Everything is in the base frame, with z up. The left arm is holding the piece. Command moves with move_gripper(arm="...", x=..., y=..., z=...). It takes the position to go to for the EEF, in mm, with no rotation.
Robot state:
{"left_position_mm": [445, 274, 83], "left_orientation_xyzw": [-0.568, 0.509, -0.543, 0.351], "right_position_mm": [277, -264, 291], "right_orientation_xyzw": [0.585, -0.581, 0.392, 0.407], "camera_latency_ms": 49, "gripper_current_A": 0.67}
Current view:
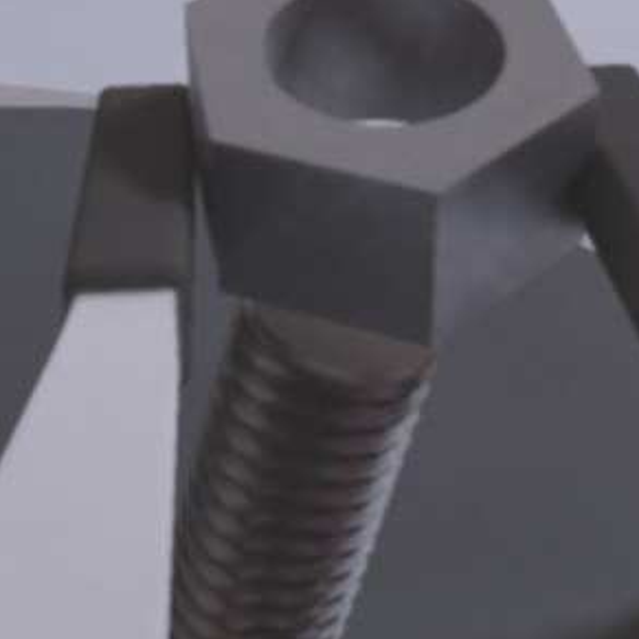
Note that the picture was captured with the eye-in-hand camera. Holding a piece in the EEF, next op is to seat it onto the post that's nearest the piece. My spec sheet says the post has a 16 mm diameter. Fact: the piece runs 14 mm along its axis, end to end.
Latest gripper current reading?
0.67 A
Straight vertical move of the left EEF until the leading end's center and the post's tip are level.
move_gripper(arm="left", x=445, y=274, z=73)
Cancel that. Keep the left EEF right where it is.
move_gripper(arm="left", x=445, y=274, z=83)
